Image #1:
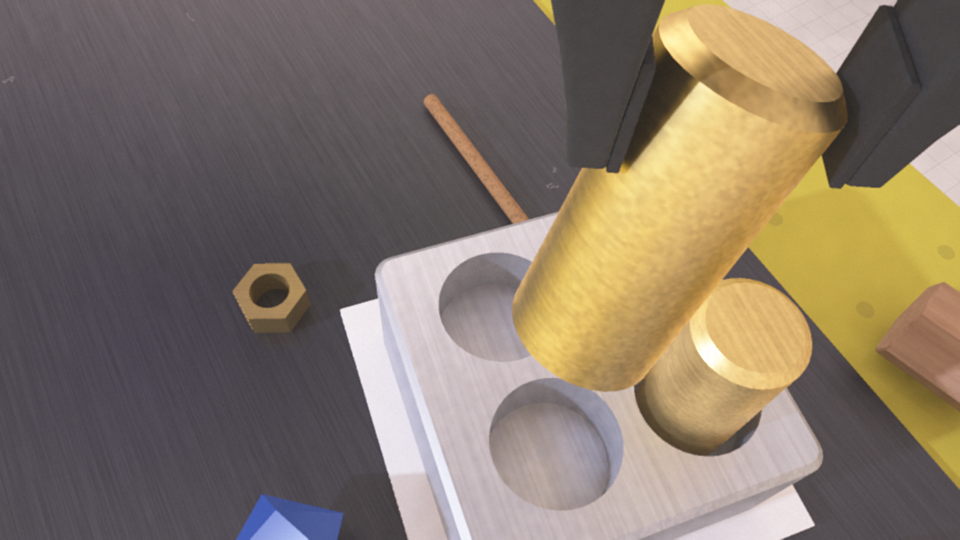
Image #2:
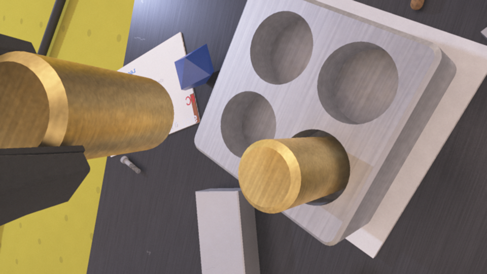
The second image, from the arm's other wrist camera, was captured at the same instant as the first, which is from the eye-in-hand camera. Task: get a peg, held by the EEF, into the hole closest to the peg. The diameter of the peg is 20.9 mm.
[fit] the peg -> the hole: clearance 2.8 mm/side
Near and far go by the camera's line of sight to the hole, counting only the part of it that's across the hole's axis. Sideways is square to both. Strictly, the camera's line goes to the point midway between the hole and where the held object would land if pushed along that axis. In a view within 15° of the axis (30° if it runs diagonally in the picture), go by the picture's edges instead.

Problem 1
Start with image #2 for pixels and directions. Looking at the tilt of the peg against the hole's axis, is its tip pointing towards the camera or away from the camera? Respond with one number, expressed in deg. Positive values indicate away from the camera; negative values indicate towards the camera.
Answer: 21.4

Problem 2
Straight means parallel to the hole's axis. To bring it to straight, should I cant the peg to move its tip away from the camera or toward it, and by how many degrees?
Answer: Tip toward the camera, 21.4°

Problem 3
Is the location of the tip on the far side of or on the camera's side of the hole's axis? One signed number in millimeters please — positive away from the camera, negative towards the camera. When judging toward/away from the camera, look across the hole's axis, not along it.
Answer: 2.8

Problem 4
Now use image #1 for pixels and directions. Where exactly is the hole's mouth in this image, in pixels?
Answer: [556, 441]

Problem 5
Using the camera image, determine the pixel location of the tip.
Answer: [576, 337]

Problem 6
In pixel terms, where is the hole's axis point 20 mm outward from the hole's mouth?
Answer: [573, 406]

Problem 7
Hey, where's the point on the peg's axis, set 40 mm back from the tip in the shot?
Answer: [732, 99]

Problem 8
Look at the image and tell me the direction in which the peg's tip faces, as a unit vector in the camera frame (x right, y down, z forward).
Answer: [-0.32, 0.68, 0.66]

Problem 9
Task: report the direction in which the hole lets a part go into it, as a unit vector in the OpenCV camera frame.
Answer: [-0.06, 0.50, 0.86]

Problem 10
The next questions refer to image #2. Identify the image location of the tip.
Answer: [143, 113]

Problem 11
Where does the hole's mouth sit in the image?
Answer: [246, 125]

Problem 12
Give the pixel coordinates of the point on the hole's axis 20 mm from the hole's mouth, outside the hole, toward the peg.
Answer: [213, 124]

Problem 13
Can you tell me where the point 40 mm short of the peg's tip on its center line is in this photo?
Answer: [34, 111]

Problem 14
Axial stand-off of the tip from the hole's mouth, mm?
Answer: 47.5 mm

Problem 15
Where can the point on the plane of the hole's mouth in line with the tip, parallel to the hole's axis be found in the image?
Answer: [241, 117]

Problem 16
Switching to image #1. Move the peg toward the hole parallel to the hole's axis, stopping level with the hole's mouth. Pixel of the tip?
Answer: [535, 440]

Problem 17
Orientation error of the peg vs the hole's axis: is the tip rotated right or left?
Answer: left

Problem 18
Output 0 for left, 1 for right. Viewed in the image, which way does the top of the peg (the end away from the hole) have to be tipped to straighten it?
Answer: 0

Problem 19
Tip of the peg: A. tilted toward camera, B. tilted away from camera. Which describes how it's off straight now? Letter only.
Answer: A

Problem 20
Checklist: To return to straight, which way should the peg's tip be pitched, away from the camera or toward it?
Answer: The tip should be pitched 20.2° away from the camera.
